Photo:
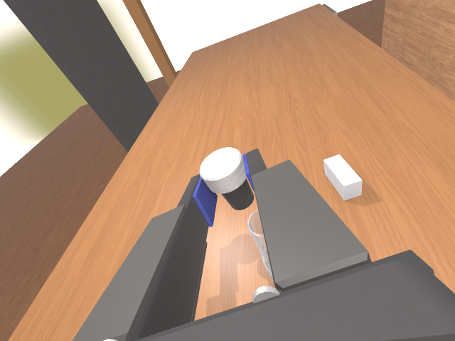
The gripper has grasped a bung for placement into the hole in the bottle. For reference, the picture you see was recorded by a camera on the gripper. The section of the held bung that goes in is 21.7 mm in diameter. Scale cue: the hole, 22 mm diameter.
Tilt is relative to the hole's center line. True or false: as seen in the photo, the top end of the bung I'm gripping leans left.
True
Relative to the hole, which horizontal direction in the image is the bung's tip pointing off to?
Right
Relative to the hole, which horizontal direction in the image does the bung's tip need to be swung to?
Left
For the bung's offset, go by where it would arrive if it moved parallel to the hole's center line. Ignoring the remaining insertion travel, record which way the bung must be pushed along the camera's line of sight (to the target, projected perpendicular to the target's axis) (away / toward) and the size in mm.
Toward, 18.5 mm
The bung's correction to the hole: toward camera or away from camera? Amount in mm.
Toward camera, 18.5 mm.
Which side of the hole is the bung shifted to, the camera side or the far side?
The far side, 18.5 mm.
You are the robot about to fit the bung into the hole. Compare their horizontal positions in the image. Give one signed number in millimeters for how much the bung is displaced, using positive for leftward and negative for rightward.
+7.8 mm
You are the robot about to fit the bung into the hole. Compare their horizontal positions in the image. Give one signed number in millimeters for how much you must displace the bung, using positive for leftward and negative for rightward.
-7.8 mm
